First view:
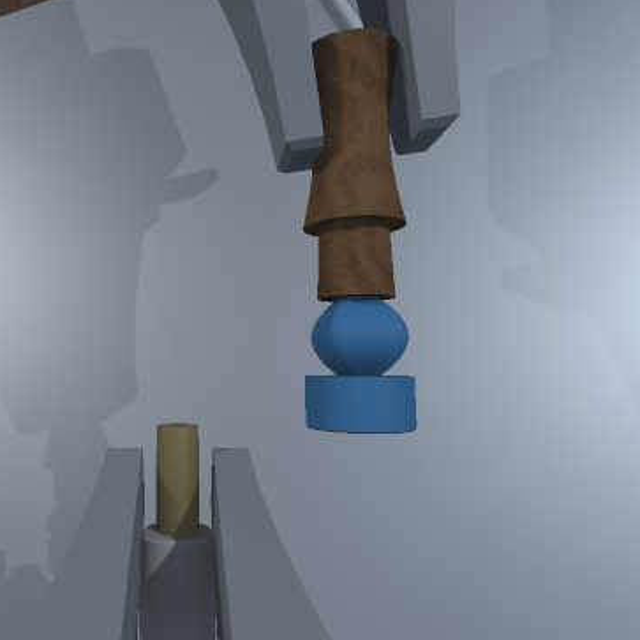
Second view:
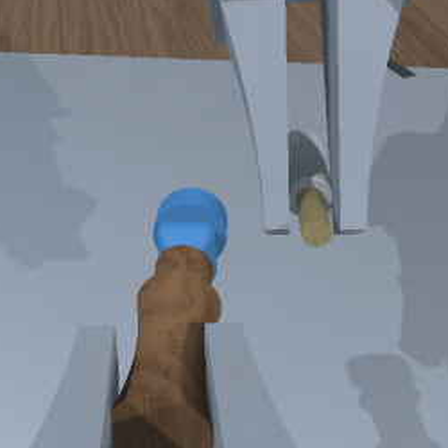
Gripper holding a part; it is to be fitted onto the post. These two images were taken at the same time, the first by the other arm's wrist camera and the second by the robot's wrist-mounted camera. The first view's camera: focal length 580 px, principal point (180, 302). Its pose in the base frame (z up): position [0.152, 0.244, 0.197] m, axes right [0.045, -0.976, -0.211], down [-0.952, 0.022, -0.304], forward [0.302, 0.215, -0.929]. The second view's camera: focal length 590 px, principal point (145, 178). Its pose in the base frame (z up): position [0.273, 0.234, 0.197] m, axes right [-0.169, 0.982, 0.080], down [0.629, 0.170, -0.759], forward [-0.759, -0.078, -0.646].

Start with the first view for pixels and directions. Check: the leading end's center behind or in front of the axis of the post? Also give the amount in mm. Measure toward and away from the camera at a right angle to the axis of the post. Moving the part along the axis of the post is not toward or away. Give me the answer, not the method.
In front, 1 mm

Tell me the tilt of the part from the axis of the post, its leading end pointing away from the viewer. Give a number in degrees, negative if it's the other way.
0

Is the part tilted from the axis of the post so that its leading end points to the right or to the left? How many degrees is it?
0°

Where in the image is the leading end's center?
(359, 427)

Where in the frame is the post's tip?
(177, 425)

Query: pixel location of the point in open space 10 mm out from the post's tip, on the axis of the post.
(177, 368)

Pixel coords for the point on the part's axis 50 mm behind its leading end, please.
(350, 142)

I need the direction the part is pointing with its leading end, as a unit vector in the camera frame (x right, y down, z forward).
[0.00, 0.99, -0.10]

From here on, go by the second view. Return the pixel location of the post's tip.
(316, 234)

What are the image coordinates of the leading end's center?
(192, 218)

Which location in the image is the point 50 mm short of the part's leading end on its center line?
(170, 360)

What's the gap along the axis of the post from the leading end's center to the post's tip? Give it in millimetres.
0 mm

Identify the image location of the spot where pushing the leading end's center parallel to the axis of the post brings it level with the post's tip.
(192, 217)

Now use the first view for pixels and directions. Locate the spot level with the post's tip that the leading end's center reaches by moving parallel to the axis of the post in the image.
(359, 428)
